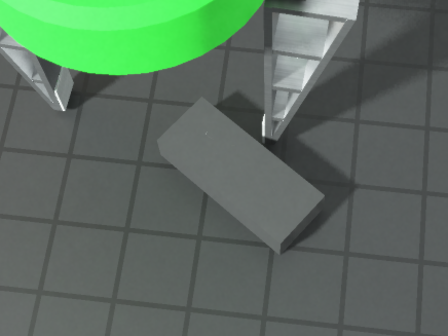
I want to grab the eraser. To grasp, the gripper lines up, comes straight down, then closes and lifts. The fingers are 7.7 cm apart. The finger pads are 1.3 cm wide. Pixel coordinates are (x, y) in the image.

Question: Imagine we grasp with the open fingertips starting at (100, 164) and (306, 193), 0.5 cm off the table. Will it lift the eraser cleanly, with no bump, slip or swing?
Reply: No.
